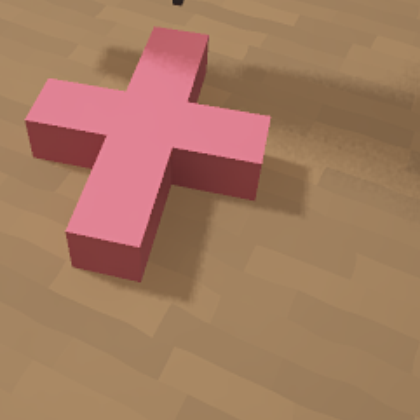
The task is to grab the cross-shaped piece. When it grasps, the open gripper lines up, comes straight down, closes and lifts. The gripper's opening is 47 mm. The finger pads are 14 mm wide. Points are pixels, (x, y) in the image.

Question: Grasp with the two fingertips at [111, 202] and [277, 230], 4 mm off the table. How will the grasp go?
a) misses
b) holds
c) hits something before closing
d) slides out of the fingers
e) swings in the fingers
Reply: c
